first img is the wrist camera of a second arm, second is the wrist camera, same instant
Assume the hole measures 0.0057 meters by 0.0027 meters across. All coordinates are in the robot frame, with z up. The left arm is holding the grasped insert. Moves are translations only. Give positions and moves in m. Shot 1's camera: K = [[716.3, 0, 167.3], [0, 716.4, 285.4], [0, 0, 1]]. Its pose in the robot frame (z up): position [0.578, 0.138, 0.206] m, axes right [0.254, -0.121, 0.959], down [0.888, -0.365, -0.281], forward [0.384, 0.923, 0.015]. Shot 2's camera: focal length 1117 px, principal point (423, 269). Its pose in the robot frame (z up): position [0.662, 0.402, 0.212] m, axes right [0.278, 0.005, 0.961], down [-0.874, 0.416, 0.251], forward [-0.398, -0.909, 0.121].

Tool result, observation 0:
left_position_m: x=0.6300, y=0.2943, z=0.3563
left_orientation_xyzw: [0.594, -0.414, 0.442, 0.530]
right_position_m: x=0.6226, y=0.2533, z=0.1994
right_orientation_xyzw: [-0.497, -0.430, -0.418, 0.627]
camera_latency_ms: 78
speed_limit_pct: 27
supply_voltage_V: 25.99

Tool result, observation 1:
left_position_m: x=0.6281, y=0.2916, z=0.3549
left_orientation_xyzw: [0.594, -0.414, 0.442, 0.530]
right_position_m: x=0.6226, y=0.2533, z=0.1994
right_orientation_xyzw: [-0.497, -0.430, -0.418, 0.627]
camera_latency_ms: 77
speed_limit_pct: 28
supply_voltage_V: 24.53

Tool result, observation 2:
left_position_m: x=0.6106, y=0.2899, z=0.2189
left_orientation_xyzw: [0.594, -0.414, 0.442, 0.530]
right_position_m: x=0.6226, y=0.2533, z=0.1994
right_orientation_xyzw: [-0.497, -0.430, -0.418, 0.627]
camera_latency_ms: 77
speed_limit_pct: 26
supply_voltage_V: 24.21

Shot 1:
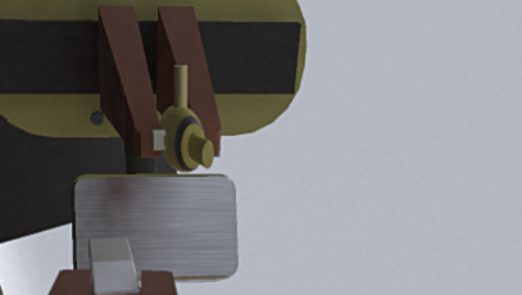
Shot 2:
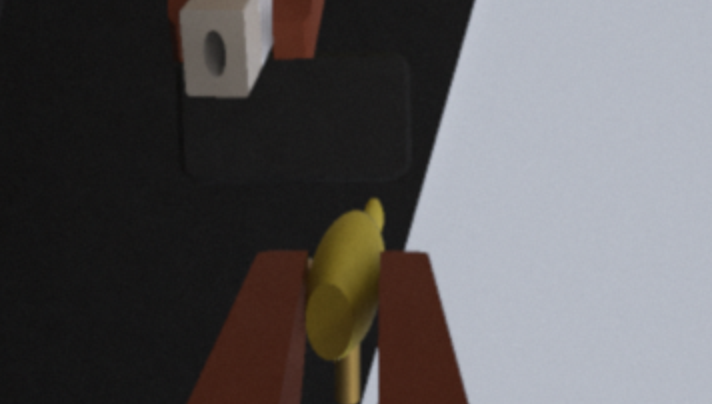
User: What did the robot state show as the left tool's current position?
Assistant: x=0.6106, y=0.2899, z=0.2189
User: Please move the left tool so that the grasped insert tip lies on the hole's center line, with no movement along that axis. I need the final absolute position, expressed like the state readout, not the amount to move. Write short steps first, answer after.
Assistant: Now at x=0.6106, y=0.2899, z=0.2189
Move by x=0.0152, y=0.0008, z=-0.0238
x: 0.6106 + 0.0152 = 0.6258
y: 0.2899 + 0.0008 = 0.2907
z: 0.2189 - 0.0238 = 0.1951
Answer: x=0.6258, y=0.2907, z=0.1951
